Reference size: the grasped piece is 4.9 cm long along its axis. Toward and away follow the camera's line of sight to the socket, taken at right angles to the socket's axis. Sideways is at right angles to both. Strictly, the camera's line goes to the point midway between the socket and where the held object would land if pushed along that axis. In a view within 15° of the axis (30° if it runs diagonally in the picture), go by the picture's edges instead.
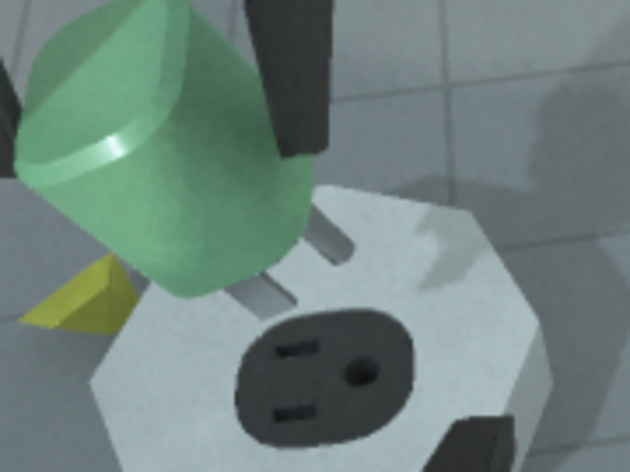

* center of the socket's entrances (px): (325, 375)
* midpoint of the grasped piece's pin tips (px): (310, 267)
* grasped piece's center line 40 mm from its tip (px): (137, 114)
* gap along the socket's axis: 25.4 mm
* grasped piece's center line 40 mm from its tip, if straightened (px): (238, 88)

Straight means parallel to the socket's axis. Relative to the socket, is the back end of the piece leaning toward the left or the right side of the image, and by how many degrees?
Toward the left side, 19 degrees

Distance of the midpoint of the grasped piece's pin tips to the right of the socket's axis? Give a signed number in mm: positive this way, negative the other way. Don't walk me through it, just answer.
4.4

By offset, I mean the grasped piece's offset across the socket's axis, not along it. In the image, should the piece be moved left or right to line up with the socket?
Left

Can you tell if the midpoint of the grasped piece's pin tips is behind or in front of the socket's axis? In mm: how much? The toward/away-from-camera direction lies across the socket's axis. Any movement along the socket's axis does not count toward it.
behind, 1.7 mm
